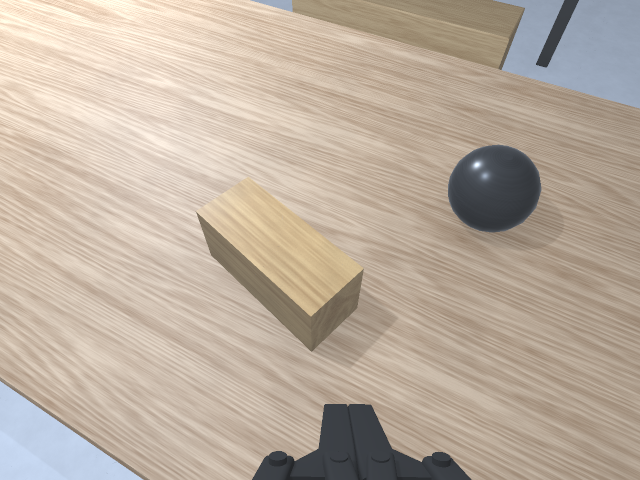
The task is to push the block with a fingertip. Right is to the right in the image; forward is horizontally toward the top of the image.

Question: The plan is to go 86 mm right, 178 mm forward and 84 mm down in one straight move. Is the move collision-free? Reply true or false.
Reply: true
